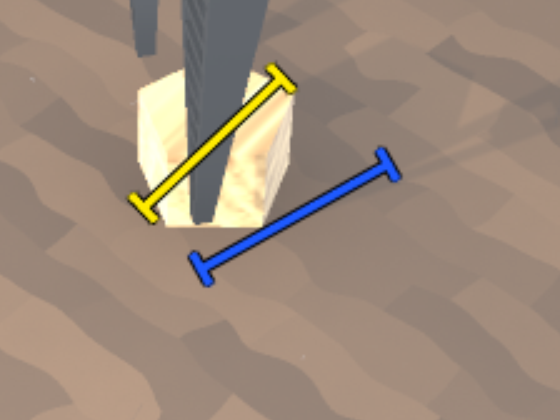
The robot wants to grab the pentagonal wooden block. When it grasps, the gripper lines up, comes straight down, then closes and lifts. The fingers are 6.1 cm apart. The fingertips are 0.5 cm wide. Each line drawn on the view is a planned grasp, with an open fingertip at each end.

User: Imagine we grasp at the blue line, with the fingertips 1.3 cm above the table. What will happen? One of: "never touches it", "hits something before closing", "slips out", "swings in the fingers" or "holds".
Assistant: never touches it
